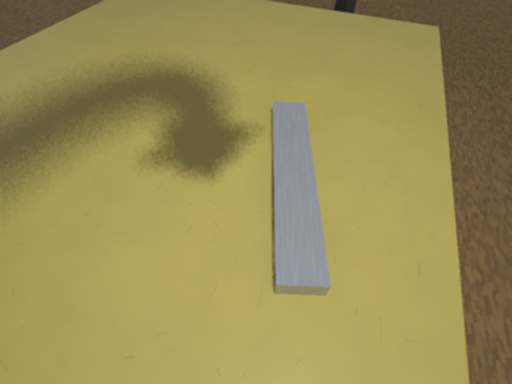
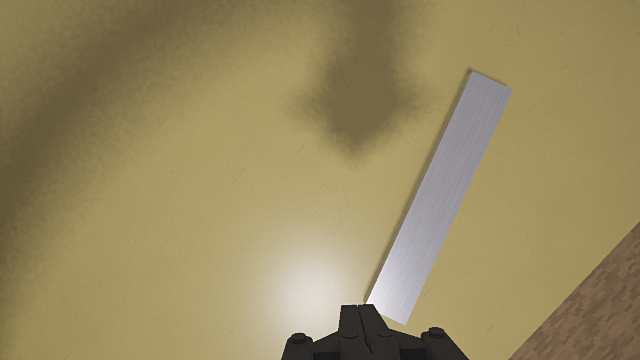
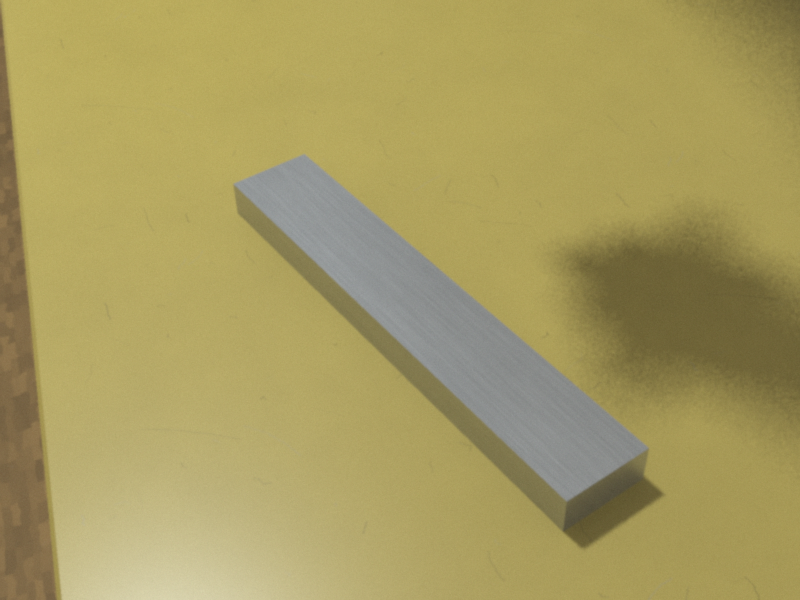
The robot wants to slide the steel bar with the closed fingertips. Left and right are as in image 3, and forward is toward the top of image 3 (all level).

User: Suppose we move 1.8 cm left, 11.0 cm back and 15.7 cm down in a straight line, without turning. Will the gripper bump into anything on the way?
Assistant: No
